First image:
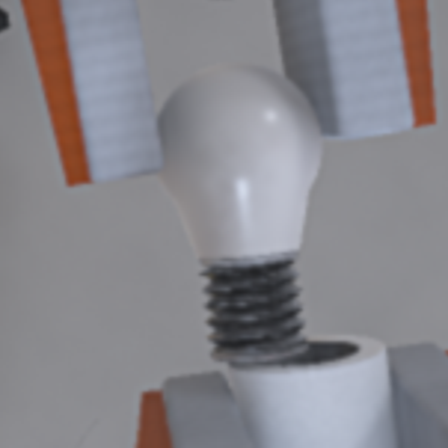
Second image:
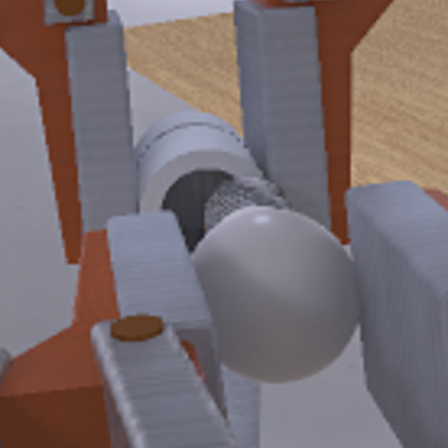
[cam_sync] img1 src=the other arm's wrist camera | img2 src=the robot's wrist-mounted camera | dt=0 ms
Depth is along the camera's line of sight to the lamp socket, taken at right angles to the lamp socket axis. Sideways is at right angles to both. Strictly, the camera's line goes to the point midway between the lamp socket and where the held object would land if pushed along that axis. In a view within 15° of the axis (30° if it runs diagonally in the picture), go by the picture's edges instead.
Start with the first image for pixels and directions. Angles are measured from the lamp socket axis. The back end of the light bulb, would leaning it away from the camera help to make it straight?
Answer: No
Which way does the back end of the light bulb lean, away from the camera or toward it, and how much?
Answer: Away from the camera, 3 degrees.
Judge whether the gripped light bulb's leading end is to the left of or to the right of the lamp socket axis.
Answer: left
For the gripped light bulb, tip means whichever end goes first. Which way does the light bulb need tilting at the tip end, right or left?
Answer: Right
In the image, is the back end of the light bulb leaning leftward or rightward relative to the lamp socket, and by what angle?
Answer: Rightward, 2°
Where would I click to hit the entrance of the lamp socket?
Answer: (304, 353)
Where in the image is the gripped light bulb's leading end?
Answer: (258, 354)
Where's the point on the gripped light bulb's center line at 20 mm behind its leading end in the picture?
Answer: (240, 185)
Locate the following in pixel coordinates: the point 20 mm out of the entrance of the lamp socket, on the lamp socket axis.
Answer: (280, 185)
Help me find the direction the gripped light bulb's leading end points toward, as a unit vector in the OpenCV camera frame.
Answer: [0.11, 0.99, -0.02]
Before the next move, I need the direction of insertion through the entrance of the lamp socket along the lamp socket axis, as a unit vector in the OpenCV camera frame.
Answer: [0.15, 0.99, 0.04]
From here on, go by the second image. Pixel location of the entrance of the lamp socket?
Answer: (207, 213)
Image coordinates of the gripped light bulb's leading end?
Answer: (247, 214)
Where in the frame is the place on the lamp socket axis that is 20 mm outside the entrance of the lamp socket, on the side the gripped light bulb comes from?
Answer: (227, 265)
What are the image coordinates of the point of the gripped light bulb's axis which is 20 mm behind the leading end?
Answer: (265, 277)
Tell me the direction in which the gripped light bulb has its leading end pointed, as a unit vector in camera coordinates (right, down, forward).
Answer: [0.09, -0.22, 0.97]
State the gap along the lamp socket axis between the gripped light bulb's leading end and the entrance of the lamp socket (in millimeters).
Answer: 0.5 mm
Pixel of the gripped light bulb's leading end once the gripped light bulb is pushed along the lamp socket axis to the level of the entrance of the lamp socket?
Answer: (246, 213)
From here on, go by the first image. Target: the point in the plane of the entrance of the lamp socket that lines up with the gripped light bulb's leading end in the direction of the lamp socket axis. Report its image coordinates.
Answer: (259, 358)
